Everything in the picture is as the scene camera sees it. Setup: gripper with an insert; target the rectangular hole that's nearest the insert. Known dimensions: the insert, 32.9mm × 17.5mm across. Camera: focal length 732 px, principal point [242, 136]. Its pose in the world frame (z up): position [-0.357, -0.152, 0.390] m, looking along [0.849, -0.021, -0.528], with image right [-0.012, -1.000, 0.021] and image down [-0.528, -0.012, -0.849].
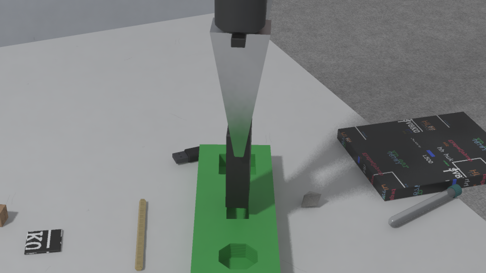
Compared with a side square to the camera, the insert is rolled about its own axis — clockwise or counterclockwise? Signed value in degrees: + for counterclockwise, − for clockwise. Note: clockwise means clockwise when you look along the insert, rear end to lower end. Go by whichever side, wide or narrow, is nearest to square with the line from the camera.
-2.8
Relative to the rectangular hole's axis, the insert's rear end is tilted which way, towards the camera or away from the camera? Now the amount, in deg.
0.0°
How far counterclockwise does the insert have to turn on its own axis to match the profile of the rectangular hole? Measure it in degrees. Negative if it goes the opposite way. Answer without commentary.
3.9
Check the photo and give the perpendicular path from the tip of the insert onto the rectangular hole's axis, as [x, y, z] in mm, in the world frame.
[0.0, 0.1, 0.0]
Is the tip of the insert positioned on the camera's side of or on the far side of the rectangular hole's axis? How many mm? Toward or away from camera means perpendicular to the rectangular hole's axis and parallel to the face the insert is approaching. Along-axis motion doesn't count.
0.0 mm
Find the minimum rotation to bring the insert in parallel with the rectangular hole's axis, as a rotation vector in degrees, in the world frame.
[0, 0, 0]
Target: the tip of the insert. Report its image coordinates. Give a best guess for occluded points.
[238, 196]
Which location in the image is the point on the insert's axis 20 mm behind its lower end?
[238, 175]
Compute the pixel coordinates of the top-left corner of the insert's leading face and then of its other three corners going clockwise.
[229, 184], [248, 185], [246, 208], [227, 207]
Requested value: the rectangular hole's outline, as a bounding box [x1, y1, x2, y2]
[226, 193, 249, 219]
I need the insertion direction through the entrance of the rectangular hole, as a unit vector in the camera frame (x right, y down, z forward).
[-0.02, 0.85, 0.53]
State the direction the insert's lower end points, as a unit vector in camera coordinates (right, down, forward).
[-0.02, 0.85, 0.53]
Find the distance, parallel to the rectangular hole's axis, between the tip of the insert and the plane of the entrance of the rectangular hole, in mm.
9.6 mm
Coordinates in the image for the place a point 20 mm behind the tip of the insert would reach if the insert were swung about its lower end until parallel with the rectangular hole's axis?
[238, 175]
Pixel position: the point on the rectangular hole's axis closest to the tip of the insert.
[237, 196]
